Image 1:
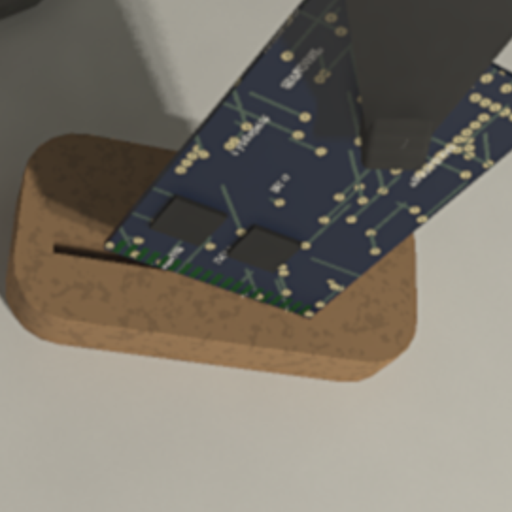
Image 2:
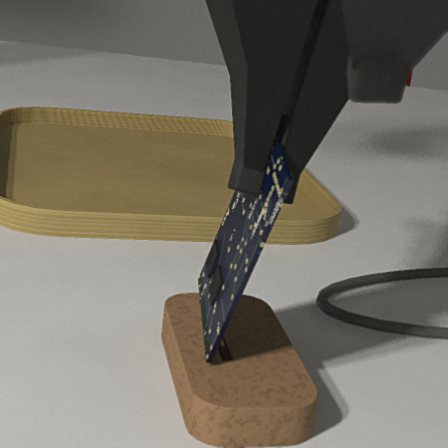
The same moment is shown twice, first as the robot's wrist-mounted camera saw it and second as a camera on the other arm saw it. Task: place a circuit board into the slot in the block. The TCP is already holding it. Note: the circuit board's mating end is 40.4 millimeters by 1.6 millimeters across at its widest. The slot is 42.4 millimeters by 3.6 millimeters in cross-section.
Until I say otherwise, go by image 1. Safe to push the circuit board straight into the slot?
Not yet. Swing the circuit board's rear end 14° left and 10° down in the image, pivoting on its tip. Turn it 3° counterclockwise, as seen from its rear end. Move the circuit board 0.53 cm left and 0.54 cm up in the image. Then guide it straight in.
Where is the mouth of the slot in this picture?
[173, 262]
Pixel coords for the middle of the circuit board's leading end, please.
[211, 282]
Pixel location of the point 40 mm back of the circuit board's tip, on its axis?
[346, 148]
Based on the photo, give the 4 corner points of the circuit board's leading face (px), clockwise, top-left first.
[104, 241], [308, 312], [308, 319], [103, 249]
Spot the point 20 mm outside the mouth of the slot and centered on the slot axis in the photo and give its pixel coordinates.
[203, 215]
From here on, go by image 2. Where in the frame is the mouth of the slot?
[214, 328]
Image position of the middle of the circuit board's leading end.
[203, 319]
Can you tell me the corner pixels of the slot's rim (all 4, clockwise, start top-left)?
[198, 300], [208, 300], [234, 360], [222, 360]
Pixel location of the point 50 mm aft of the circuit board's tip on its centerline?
[262, 185]
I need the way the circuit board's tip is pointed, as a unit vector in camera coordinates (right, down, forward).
[-0.36, 0.83, 0.42]
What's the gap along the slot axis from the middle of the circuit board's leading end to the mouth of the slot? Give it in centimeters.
0.58 cm
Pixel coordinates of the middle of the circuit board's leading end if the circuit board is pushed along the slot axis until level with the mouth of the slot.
[201, 336]
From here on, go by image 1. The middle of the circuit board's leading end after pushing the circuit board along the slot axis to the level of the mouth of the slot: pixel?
[202, 294]
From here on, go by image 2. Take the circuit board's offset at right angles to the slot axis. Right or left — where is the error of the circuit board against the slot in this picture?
Left
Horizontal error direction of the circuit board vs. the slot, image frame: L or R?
L
